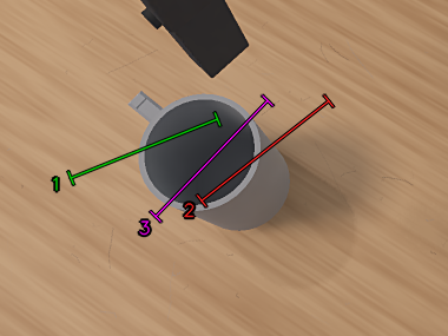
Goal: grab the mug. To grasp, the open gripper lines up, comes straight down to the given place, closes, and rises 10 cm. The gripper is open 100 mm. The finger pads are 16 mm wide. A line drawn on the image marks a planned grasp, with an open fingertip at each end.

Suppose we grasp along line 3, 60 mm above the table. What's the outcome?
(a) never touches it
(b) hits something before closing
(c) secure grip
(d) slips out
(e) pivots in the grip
c
